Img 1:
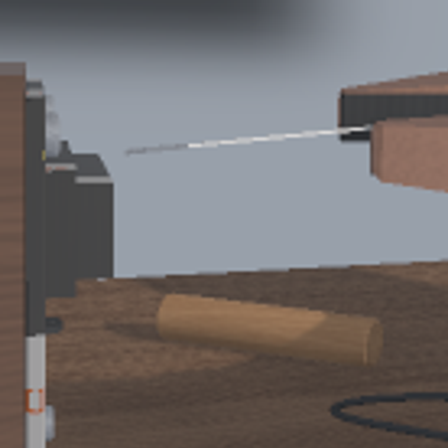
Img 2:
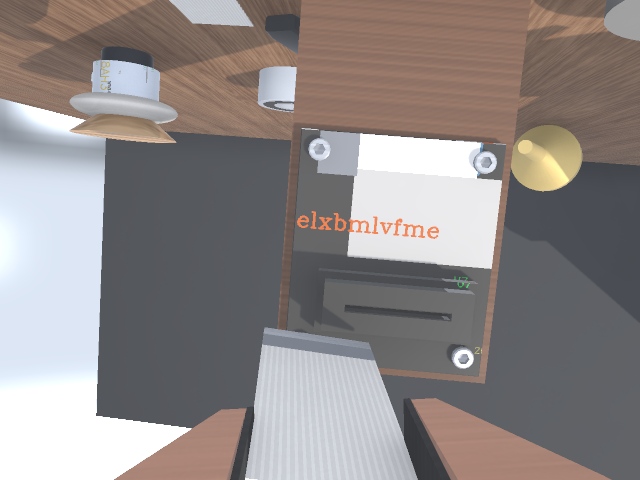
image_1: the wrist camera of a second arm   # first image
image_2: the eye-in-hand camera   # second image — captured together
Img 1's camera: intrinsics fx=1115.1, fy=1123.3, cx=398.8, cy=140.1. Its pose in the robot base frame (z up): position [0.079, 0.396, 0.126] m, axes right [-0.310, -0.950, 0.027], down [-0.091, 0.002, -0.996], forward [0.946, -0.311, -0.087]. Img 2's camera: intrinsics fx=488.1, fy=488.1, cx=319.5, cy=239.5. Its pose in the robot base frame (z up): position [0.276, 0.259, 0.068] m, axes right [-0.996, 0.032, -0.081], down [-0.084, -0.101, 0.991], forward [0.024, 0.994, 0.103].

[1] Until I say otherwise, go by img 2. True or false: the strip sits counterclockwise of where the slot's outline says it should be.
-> False.
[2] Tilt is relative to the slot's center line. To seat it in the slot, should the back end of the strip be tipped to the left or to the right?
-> left
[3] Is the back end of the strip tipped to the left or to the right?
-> right
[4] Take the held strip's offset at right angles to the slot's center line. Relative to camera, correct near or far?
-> Near
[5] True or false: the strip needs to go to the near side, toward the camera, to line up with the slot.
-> True
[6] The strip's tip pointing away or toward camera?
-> toward
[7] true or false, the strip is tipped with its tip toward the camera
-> true
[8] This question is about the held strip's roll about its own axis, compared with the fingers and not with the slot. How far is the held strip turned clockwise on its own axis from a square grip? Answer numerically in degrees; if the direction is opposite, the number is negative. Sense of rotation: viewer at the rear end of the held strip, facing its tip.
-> 12
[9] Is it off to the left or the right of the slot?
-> left
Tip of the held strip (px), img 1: (128, 151)
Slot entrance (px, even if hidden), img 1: (105, 209)
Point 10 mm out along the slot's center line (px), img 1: (170, 208)
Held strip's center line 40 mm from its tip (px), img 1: (354, 129)
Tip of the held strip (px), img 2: (316, 336)
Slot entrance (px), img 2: (397, 312)
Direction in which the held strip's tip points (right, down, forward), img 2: [-0.06, -0.21, 0.97]
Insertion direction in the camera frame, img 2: [0.03, -0.10, 0.99]
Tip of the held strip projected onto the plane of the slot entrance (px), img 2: (317, 330)
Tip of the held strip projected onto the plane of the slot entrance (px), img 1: (98, 152)
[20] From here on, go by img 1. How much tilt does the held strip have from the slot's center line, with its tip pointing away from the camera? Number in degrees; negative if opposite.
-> 7
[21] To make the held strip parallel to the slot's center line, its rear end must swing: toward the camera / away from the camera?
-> Away
